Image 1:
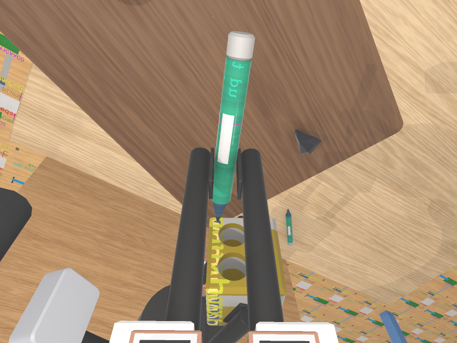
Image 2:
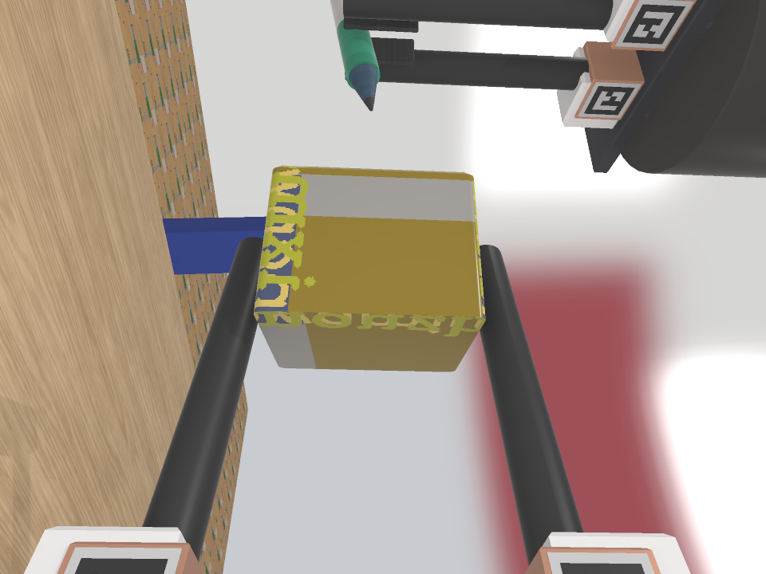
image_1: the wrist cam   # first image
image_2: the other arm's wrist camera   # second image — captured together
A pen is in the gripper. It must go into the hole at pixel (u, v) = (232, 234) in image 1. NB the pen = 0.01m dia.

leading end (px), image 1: [217, 220]
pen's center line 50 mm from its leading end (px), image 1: [229, 131]
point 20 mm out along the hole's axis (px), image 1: [234, 211]
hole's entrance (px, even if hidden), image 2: [335, 195]
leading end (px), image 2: [371, 109]
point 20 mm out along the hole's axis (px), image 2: [338, 139]
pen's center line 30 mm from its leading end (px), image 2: [355, 44]
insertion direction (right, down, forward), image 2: [-0.01, 0.90, -0.44]
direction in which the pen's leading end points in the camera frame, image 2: [0.17, 0.85, -0.50]
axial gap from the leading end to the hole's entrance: 23.0 mm
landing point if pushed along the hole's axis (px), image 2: [369, 176]
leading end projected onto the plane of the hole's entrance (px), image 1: [217, 247]

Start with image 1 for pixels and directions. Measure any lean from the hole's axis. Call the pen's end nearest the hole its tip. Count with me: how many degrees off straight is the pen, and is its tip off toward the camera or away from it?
10 degrees, toward the camera.

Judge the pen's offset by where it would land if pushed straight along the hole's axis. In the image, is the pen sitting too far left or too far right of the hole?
Left

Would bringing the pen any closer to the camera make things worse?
Yes

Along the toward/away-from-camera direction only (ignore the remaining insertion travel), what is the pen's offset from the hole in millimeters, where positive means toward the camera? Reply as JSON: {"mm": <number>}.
{"mm": 9.3}

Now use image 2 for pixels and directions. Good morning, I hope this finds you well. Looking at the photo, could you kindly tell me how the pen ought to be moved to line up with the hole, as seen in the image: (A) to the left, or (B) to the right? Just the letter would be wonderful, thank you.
A

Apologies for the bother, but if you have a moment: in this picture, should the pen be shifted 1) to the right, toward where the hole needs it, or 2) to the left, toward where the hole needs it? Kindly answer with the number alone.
2
